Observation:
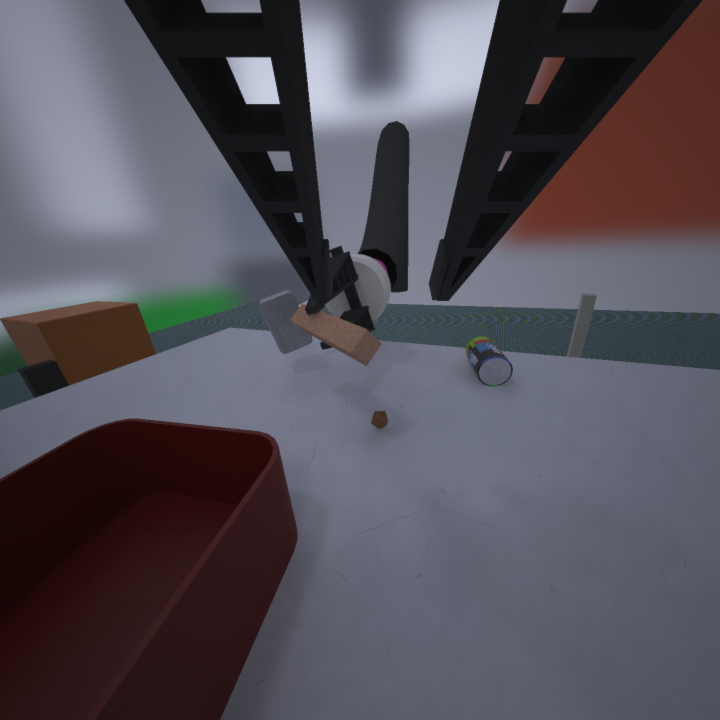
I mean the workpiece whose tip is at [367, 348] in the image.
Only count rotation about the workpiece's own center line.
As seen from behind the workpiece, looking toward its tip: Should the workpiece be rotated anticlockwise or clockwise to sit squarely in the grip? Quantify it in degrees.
30 degrees anticlockwise
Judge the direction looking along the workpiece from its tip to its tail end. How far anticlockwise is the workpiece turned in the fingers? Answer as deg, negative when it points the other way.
+30
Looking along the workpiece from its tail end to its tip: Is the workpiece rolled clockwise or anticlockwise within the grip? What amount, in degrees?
30 degrees clockwise
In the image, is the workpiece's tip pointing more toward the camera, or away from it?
toward
